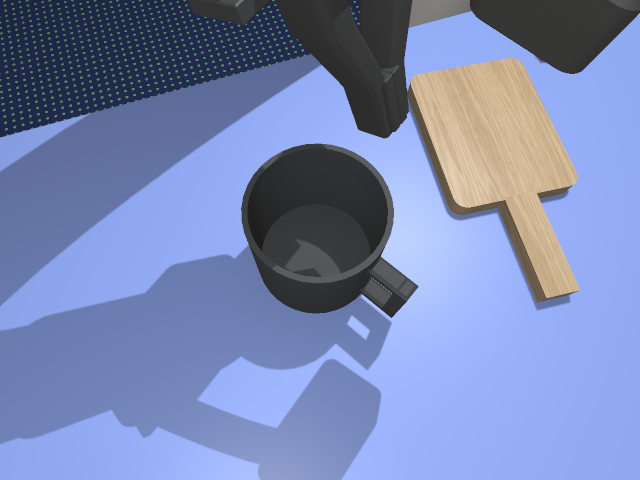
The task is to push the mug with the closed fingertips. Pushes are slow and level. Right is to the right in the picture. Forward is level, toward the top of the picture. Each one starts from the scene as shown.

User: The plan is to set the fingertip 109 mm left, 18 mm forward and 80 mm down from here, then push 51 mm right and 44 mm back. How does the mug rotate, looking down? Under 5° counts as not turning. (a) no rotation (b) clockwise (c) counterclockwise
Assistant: c

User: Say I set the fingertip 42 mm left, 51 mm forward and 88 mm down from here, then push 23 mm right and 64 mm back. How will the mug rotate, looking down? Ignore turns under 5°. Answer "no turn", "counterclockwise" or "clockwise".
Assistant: clockwise

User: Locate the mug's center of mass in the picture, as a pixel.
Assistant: (323, 244)

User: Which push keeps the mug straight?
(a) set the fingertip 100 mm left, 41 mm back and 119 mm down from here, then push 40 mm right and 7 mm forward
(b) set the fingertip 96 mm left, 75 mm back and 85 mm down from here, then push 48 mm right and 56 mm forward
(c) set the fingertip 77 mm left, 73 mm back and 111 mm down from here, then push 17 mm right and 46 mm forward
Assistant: (a)

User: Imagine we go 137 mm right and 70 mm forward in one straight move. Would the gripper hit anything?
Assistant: No

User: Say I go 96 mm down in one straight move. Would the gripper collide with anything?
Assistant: Yes.

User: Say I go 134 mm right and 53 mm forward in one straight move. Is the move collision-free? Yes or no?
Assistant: Yes
